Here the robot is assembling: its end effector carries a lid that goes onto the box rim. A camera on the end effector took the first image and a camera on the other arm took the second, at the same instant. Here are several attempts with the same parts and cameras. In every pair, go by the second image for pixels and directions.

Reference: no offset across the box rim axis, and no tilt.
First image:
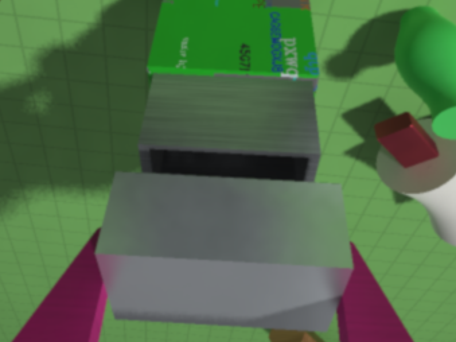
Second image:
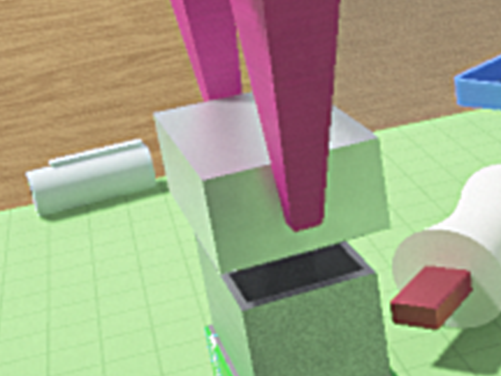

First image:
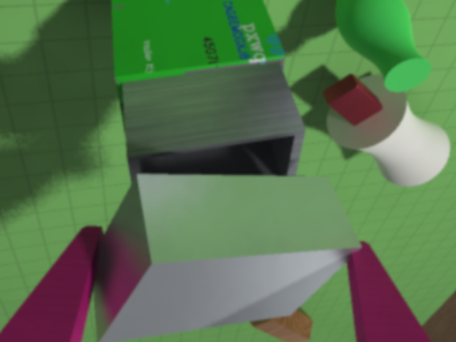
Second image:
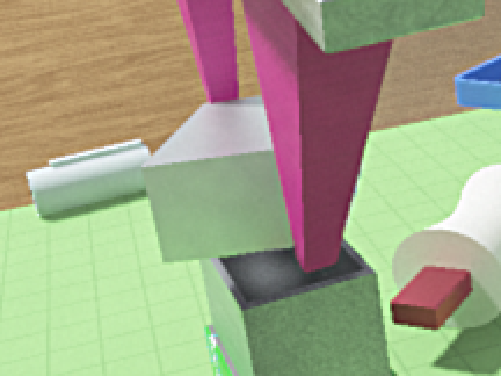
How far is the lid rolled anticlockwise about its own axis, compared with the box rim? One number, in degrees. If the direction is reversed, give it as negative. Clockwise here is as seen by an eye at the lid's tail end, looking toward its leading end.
-24
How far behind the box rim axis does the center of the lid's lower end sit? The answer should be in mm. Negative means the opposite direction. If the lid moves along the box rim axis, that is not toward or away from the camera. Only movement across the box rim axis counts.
-3.0
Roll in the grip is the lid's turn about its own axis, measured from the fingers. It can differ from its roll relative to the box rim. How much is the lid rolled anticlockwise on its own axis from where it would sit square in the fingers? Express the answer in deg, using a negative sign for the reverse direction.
-24
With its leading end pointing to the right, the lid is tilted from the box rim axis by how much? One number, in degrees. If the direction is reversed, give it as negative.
1
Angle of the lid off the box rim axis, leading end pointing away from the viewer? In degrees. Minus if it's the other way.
-4
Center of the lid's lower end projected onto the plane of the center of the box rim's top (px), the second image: (283, 256)
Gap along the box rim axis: 9.4 mm

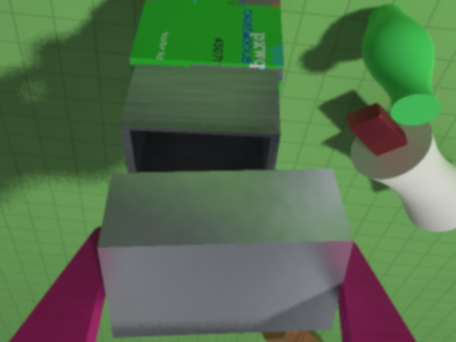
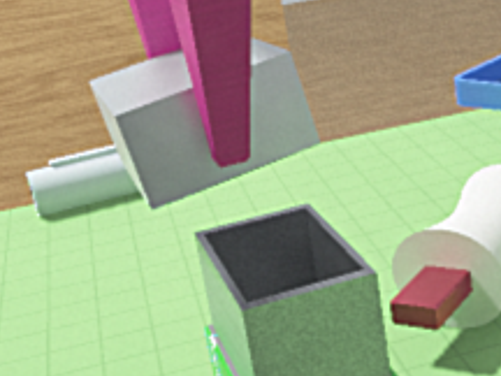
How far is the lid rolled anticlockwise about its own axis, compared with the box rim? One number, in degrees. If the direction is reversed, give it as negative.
0
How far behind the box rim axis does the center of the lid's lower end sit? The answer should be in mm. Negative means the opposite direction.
4.8
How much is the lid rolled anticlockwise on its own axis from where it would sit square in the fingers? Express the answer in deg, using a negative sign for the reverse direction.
0
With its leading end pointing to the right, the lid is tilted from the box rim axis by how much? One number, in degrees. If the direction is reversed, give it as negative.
9
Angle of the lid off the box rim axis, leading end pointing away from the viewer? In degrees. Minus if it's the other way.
-3
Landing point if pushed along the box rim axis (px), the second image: (230, 249)
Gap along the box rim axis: 19.2 mm

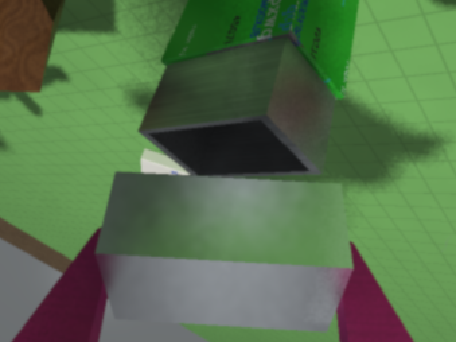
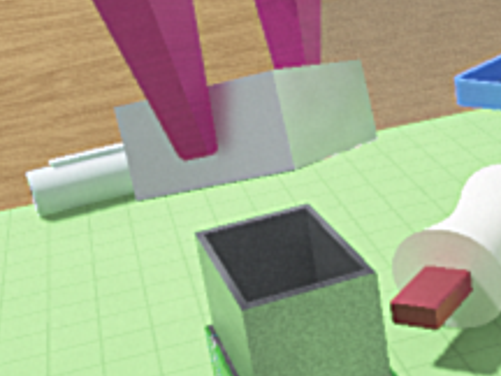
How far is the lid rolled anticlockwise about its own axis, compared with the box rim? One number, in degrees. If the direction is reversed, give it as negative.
-36
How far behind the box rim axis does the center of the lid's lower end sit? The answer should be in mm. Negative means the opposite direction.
4.4
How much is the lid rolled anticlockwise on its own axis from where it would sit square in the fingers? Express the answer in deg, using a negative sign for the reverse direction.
0
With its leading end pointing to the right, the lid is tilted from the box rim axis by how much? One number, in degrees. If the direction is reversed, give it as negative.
3
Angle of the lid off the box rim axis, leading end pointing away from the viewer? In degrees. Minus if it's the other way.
-16
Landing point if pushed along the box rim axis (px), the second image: (280, 240)
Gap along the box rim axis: 14.4 mm

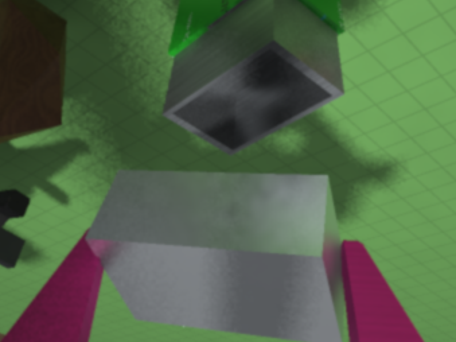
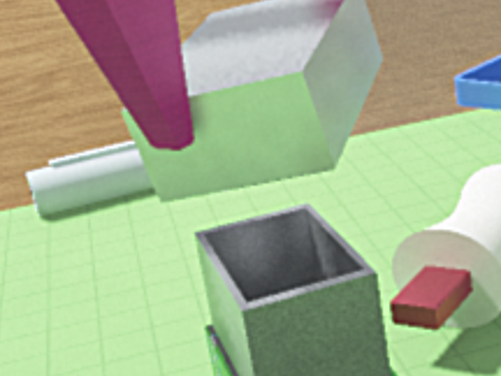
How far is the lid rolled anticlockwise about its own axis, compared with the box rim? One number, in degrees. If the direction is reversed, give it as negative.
-32
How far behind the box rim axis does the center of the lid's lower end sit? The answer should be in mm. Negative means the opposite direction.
-5.5
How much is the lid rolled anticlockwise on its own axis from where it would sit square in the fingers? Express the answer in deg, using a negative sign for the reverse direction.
16
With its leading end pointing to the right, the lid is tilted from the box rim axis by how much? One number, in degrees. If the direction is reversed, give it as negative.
10
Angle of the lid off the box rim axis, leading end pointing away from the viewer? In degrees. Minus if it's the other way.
3
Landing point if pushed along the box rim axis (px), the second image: (304, 258)
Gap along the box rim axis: 25.0 mm
